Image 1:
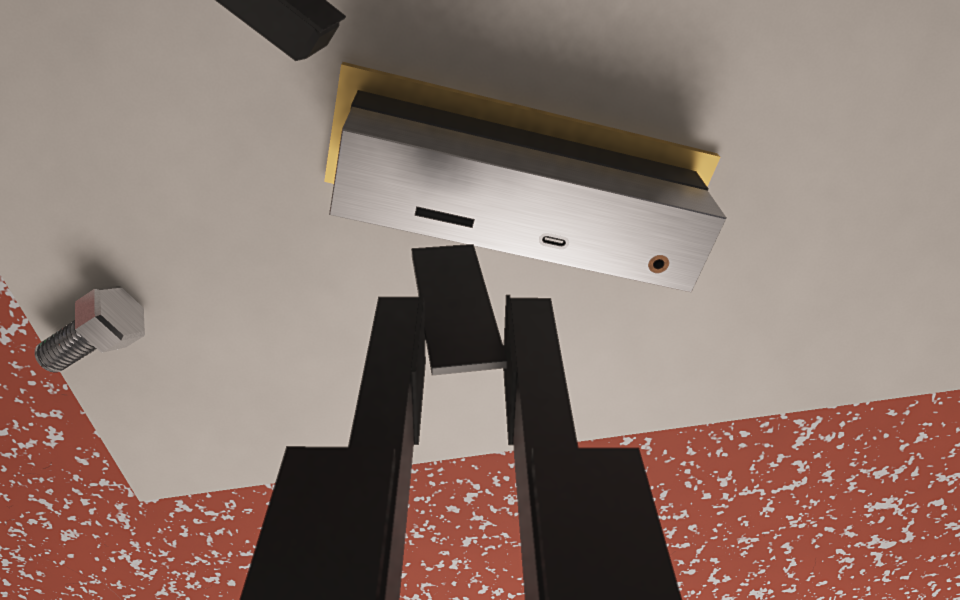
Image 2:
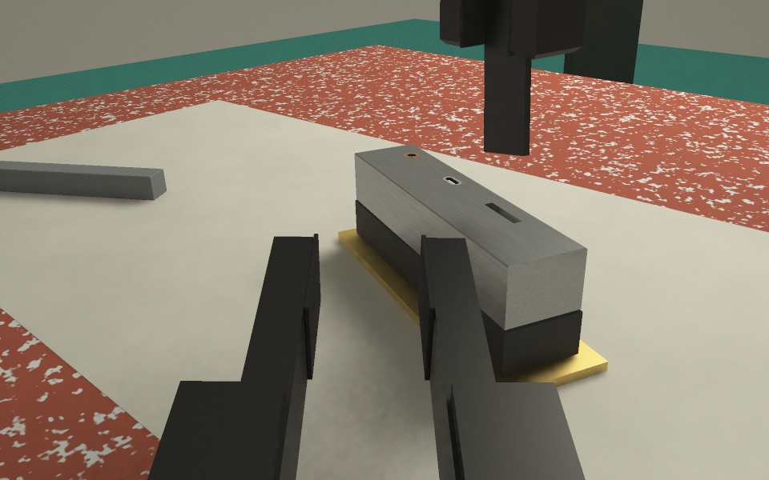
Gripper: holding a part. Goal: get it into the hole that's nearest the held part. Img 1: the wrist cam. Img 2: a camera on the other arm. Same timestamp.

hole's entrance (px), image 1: [444, 217]
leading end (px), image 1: [442, 249]
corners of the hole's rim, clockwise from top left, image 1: [416, 206], [475, 219], [472, 228], [414, 215]
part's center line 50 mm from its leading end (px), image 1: [466, 355]
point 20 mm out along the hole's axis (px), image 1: [442, 244]
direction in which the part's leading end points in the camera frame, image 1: [-0.17, -0.62, 0.77]
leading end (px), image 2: [505, 153]
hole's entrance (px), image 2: [502, 212]
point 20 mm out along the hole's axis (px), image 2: [505, 162]
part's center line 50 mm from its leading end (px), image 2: [507, 11]
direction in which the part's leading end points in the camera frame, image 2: [0.03, 0.97, 0.24]
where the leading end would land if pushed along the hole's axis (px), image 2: [502, 212]
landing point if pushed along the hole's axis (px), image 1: [444, 217]
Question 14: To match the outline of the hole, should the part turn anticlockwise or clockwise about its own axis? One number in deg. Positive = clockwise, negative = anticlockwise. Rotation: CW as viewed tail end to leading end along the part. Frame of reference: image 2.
13
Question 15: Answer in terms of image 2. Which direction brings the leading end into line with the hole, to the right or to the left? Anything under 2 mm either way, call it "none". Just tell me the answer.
none
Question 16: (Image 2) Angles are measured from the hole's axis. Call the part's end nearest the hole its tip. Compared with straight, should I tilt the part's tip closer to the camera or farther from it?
Farther from the camera.
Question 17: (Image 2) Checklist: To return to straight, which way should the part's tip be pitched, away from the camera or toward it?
The tip should be pitched 11° away from the camera.
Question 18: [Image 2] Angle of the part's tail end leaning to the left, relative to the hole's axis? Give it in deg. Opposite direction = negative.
2
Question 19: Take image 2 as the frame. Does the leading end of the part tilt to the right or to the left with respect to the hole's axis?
right
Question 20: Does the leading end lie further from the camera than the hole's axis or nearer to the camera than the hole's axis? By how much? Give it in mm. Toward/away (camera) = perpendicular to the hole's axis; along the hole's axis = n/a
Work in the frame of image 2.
0 mm
